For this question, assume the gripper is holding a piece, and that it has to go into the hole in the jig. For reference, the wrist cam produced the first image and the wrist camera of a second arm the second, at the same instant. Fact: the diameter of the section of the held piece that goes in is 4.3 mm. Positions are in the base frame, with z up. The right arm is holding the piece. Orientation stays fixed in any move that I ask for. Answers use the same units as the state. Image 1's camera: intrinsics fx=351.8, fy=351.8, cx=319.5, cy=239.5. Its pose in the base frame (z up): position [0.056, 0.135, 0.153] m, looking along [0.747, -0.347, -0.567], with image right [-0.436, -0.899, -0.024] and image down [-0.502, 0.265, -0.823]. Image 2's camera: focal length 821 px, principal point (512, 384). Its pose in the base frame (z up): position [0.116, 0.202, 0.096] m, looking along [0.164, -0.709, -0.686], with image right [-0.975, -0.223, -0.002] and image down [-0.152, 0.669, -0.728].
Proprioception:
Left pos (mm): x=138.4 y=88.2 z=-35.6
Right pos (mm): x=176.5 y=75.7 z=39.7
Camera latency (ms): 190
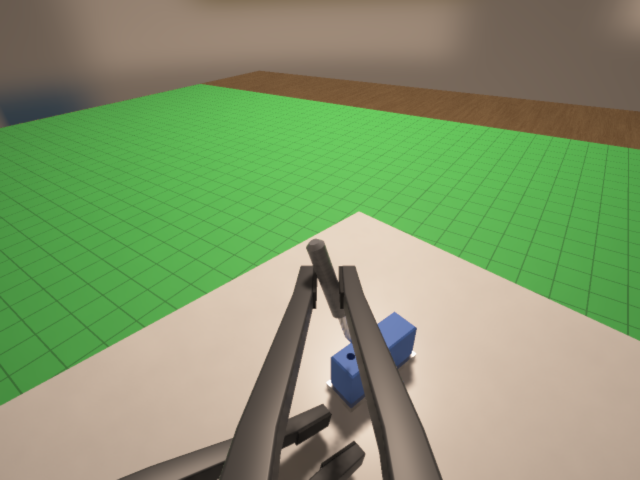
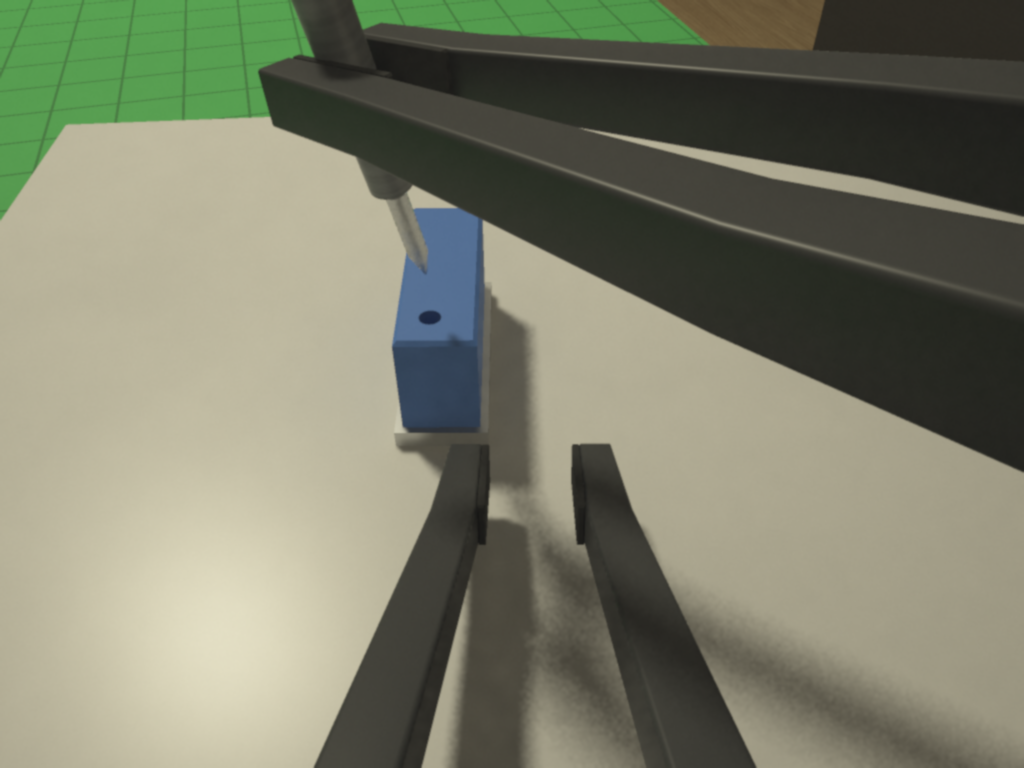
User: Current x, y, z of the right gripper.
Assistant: x=176.5 y=75.7 z=39.7
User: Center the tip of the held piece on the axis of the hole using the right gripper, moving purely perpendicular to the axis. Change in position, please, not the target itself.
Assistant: x=-0.1 y=0.0 z=0.0
